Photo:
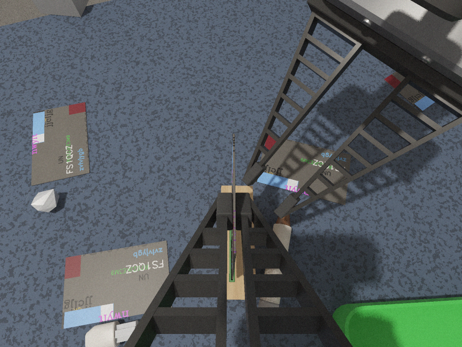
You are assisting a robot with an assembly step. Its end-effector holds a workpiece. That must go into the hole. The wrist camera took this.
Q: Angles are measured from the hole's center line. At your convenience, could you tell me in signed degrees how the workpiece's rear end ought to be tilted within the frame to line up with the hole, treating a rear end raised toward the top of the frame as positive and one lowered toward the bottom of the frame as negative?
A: -4°

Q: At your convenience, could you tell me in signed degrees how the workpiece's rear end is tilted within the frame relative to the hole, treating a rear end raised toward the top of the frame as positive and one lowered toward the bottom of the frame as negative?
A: +4°

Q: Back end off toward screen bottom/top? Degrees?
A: Toward screen top, 4°
